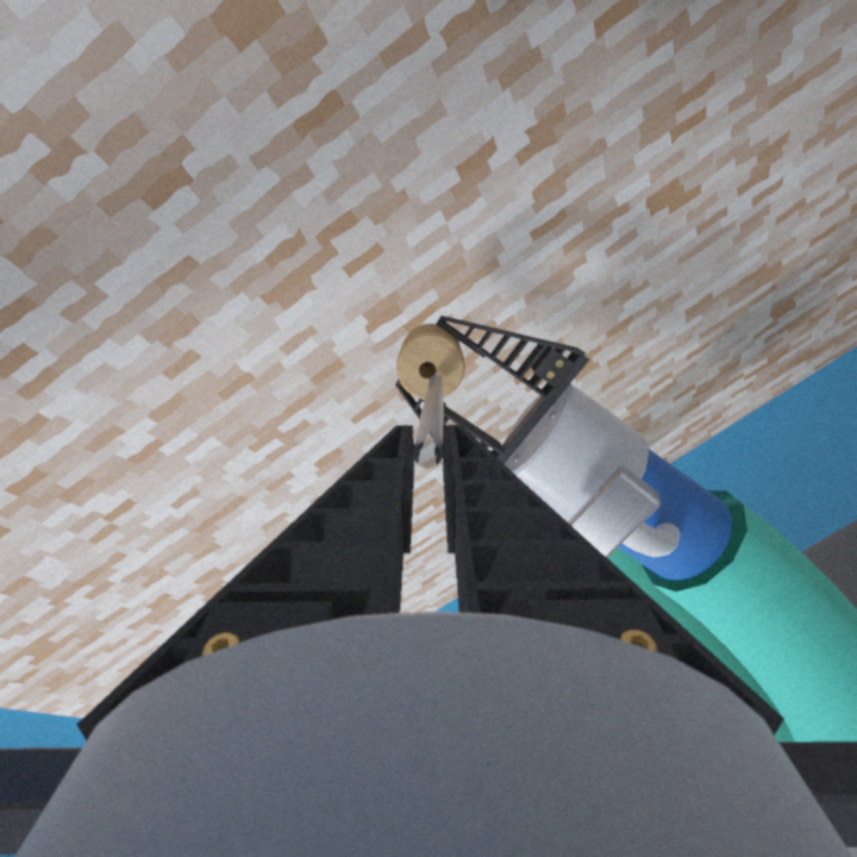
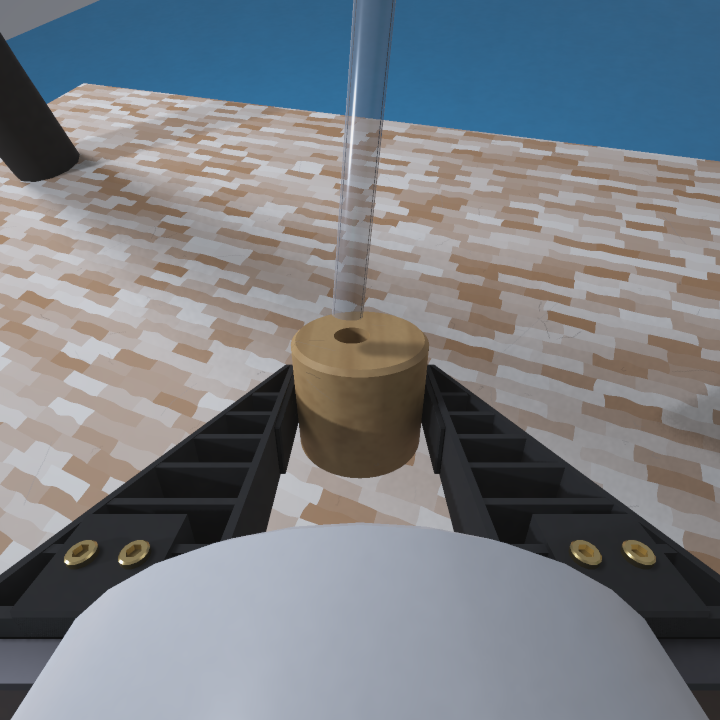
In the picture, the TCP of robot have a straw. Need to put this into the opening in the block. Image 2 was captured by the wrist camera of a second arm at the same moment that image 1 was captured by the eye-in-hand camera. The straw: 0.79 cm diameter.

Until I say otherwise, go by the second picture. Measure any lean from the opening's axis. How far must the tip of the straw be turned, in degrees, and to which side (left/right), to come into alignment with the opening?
6 degrees, right
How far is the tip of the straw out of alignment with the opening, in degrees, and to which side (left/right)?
6 degrees, left
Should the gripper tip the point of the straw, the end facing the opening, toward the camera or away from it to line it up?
Away from it
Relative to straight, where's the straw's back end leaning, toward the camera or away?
It's leaning away from the camera.
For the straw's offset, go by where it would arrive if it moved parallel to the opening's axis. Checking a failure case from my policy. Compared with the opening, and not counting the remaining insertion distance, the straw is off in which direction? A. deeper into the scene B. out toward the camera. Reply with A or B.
B
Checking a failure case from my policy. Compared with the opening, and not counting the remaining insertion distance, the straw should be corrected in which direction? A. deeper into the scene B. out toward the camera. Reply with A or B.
A
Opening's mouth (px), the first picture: [427, 370]
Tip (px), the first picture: [435, 382]
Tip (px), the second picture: [347, 315]
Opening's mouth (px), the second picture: [351, 335]
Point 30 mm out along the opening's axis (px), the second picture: [350, 223]
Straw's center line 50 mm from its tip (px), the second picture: [368, 77]
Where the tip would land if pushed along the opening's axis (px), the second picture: [347, 345]
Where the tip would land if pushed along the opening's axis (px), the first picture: [435, 377]
